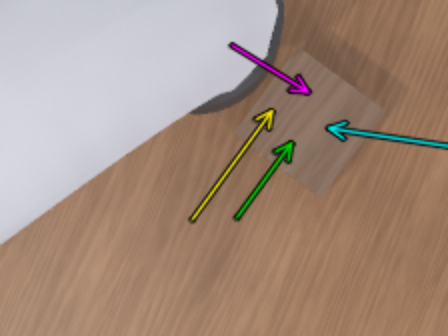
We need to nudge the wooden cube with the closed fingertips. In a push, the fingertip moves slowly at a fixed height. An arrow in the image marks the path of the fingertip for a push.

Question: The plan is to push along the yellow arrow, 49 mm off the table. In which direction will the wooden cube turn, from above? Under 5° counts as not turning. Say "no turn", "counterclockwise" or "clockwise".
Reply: clockwise
